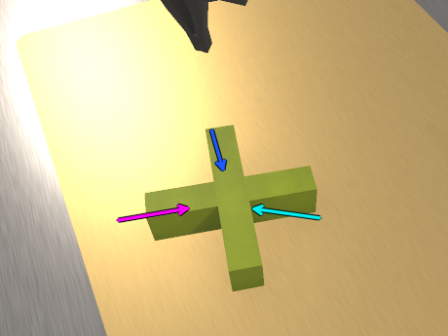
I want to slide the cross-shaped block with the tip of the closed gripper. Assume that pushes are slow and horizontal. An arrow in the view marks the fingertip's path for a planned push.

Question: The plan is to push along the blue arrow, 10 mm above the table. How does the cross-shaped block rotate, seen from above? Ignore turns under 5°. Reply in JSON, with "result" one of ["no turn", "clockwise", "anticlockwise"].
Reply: {"result": "no turn"}
